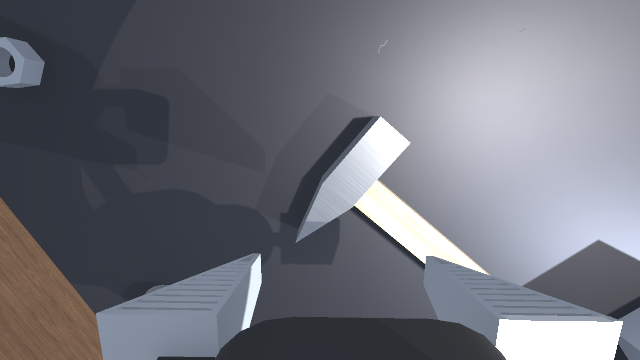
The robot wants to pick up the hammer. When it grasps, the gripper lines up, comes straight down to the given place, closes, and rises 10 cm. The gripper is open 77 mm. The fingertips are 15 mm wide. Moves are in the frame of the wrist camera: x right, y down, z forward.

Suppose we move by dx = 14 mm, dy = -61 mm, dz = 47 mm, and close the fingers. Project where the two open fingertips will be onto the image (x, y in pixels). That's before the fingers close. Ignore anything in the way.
(297, 148) and (421, 149)

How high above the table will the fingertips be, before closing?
11 mm

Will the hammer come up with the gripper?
Yes
